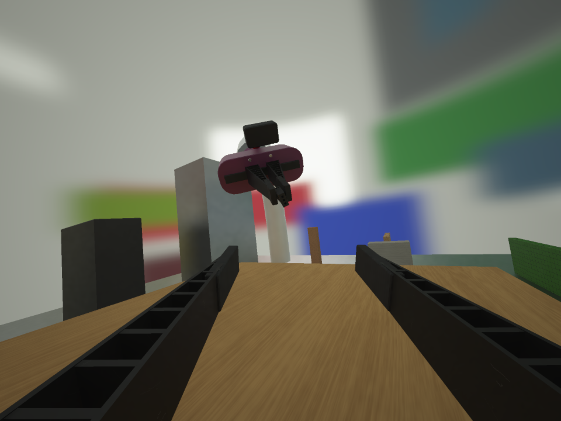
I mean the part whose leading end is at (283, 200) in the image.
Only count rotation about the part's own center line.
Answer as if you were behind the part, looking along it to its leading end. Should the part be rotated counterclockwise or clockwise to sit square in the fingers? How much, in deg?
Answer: Counterclockwise, 13 deg
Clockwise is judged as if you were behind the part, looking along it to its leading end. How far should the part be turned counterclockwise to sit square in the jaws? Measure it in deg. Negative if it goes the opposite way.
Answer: 13
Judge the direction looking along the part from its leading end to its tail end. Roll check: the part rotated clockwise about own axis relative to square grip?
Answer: No
